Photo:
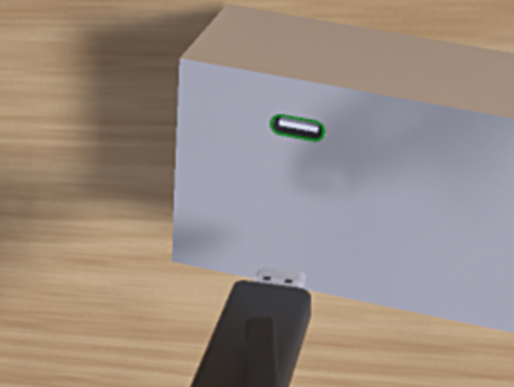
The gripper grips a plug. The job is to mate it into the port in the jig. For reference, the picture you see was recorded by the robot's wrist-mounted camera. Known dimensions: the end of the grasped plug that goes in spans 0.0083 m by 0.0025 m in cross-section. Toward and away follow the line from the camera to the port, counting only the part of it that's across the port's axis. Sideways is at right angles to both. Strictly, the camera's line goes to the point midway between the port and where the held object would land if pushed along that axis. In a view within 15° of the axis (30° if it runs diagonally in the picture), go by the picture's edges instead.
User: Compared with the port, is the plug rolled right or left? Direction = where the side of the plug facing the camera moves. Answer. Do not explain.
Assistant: Left
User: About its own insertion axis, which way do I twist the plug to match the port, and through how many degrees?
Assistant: Clockwise, through 5 degrees.
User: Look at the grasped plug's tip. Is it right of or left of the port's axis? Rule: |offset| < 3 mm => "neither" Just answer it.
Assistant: Right
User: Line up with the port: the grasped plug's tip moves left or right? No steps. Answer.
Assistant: Left
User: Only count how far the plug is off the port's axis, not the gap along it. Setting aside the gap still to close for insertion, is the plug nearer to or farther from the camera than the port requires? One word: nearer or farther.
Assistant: farther
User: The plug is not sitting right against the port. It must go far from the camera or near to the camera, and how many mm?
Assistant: Near to the camera, by 17.2 mm.
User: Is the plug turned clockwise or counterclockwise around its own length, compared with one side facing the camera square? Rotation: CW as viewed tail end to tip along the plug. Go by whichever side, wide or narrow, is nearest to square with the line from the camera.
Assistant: Counterclockwise
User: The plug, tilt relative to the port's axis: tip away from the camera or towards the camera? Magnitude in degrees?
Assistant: 5° towards
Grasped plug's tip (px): (282, 274)
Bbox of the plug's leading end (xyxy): [258, 265, 305, 282]
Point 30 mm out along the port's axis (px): (256, 209)
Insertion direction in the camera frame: [0.23, -0.59, 0.77]
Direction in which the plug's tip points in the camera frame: [0.23, -0.66, 0.71]
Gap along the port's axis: 16.6 mm
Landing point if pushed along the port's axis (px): (301, 226)
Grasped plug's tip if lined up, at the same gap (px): (276, 169)
